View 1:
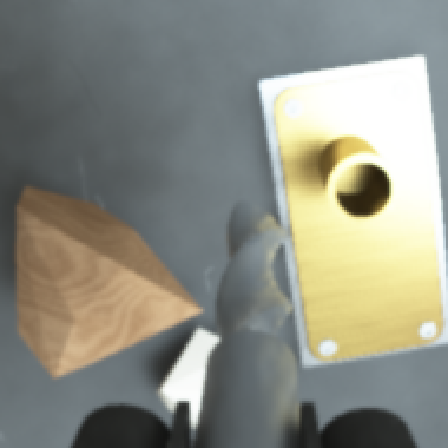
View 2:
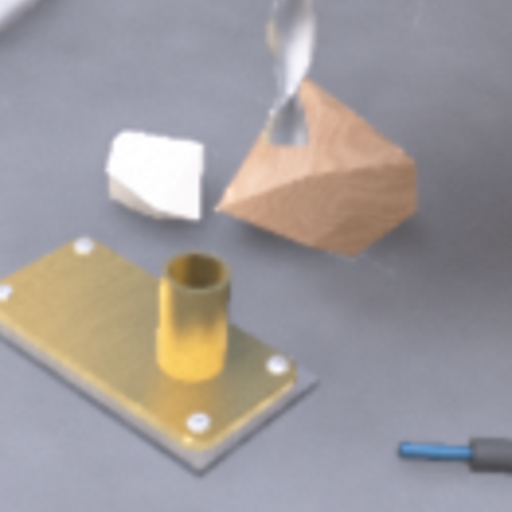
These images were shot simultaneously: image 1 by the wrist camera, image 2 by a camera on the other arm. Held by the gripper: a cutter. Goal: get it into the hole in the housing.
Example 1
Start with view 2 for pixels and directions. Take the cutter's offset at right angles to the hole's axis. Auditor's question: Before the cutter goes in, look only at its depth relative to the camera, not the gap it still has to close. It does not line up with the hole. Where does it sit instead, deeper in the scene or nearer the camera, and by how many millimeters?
Deeper in the scene, 16 mm
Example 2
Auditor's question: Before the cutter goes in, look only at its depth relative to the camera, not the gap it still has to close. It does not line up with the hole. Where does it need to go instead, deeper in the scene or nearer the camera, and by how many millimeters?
Nearer the camera, 16 mm
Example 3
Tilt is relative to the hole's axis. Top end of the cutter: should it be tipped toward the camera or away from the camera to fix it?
toward
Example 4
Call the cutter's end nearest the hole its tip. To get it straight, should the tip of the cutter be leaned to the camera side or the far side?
Lean it 4° to the far side.
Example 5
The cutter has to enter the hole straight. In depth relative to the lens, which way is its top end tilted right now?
Away from the lens
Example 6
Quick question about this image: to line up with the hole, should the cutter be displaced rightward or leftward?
It should be displaced leftward.
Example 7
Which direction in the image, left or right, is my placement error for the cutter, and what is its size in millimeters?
Right, 19 mm
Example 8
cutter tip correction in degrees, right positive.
-2
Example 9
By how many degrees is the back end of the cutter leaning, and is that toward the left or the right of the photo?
2°, toward the left.
